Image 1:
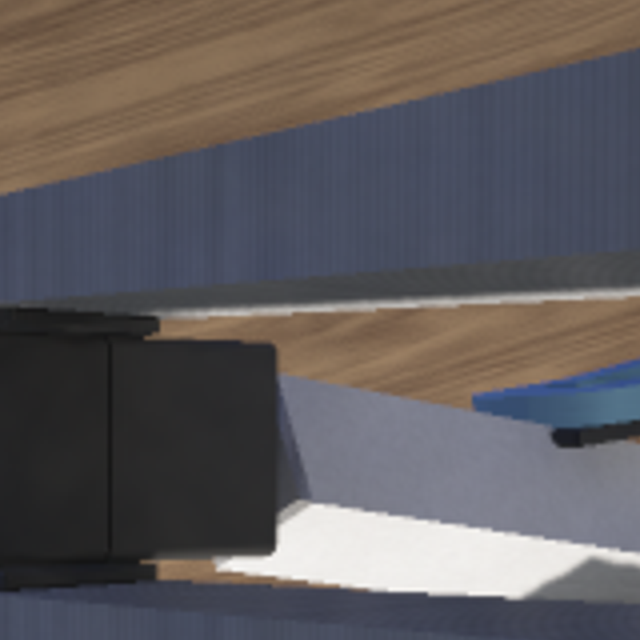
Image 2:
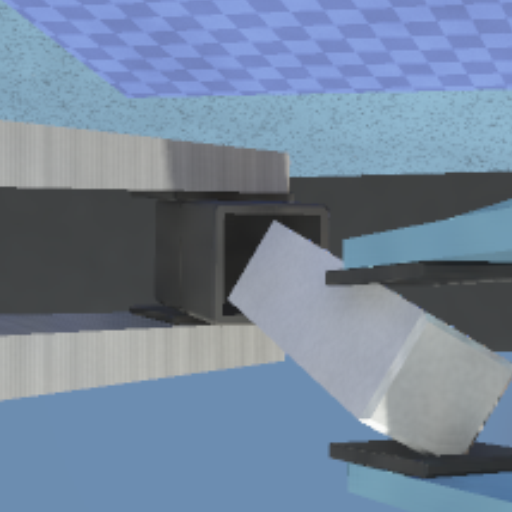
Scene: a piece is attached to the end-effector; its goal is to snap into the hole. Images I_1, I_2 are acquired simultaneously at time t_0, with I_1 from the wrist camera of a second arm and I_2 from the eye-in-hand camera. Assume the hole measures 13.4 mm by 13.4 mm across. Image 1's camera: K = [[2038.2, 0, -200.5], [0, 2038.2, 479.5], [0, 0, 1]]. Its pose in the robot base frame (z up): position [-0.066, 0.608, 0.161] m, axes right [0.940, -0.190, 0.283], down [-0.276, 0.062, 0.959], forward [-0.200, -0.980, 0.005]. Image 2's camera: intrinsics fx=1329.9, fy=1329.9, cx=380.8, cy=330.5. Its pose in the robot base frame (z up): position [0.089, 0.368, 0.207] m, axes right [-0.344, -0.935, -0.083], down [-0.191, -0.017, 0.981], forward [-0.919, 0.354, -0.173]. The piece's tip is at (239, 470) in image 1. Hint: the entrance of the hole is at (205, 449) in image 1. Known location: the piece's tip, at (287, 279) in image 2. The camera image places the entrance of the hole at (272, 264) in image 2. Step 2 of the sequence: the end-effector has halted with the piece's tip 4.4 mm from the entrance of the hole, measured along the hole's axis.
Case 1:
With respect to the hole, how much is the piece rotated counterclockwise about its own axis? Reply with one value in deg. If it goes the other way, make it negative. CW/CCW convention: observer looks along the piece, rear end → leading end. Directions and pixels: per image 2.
-28
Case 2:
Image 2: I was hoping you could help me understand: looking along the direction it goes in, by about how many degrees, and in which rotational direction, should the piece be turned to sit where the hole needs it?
28° counterclockwise
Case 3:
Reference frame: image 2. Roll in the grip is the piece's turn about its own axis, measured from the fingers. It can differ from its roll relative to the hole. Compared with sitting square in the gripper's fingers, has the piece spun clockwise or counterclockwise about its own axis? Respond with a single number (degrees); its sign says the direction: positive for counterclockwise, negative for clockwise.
-29
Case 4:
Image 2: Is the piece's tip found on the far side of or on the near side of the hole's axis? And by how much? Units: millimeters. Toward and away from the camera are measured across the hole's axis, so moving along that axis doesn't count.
1.0 mm to the far side
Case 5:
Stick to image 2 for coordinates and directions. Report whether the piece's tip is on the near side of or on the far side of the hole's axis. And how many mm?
1.0 mm to the far side
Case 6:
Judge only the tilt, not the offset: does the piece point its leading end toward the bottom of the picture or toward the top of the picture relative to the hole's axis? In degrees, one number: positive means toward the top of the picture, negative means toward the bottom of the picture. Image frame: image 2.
+8
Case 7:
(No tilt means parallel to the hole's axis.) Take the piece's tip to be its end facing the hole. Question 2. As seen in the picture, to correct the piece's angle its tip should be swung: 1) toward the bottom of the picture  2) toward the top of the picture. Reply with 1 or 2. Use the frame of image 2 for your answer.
1
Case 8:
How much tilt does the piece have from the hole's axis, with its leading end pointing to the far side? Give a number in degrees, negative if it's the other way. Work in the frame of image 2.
+1
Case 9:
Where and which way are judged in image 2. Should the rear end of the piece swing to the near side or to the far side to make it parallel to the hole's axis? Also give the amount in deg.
1° to the far side
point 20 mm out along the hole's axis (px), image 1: (380, 449)
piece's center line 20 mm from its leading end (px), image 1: (417, 499)
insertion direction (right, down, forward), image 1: [-0.84, 0.01, -0.54]
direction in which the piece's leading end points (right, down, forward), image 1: [-0.86, -0.12, -0.49]
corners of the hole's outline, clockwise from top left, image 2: (224, 213), (320, 215), (318, 314), (222, 315)
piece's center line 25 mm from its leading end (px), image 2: (346, 324)
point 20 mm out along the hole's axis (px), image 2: (324, 275)
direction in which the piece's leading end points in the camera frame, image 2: [-0.34, -0.24, 0.91]
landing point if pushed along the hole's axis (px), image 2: (276, 277)
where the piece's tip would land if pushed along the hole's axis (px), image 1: (199, 471)
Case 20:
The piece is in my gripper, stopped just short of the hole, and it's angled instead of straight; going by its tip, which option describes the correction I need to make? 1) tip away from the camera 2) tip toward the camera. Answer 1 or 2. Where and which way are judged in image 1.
2
